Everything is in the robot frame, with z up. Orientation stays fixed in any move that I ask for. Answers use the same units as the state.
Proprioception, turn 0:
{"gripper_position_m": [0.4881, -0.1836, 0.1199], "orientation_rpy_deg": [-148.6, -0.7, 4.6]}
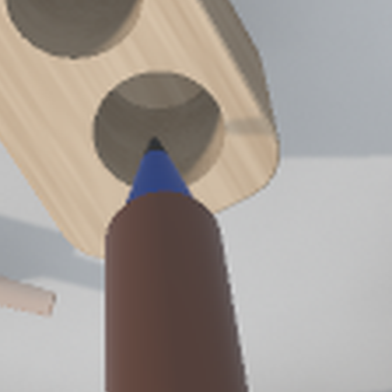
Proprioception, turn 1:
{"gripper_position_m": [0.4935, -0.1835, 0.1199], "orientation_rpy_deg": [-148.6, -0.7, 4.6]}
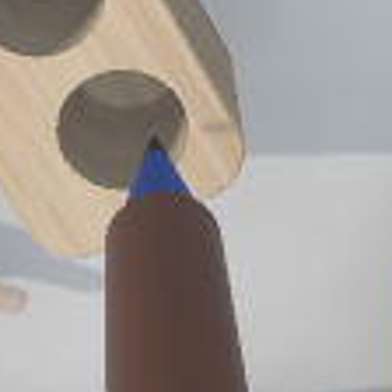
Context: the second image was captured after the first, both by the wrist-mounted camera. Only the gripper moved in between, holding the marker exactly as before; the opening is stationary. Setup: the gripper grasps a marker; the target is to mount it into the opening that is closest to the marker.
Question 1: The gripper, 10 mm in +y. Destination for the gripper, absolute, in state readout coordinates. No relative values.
[0.4935, -0.1735, 0.1199]
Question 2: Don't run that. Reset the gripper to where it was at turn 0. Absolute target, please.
[0.4881, -0.1836, 0.1199]
